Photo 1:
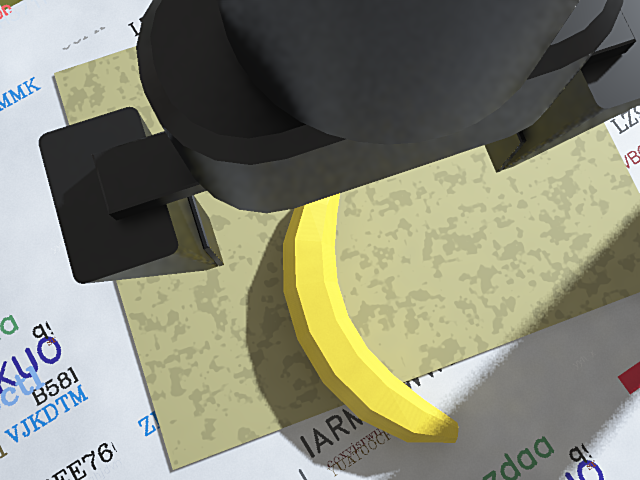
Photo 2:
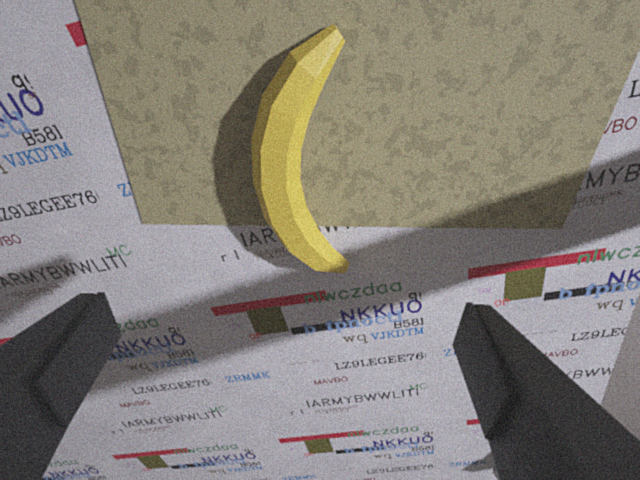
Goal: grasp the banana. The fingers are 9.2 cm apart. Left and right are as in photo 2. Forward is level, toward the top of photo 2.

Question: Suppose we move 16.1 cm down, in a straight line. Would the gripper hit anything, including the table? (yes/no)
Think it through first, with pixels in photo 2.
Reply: Path of the gripper's tip: (286, 318) to (309, 130)
Height above the table: 15.3 cm to -0.7 cm
After 15.3 cm, a finger hits the table at (388, 123).
Answer: yes

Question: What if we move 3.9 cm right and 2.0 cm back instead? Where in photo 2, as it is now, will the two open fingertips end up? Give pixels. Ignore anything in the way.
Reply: (265, 363) and (576, 372)

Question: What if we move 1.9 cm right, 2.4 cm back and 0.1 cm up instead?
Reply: (198, 374) and (505, 382)

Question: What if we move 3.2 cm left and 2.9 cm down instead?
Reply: (60, 249) and (336, 257)

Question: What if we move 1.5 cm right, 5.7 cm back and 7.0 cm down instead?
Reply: (242, 294) and (423, 299)

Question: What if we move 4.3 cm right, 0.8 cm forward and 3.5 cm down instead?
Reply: (285, 220) and (561, 228)

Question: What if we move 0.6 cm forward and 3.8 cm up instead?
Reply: (3, 445) and (527, 459)

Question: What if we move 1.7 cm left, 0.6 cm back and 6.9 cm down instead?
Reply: (156, 208) and (369, 214)
